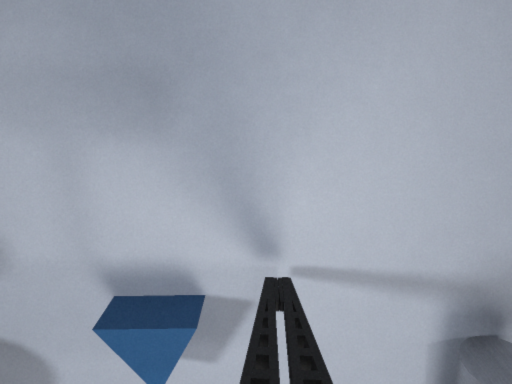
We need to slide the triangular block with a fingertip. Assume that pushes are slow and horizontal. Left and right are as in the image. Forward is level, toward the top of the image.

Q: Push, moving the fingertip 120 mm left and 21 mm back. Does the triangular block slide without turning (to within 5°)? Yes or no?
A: Yes
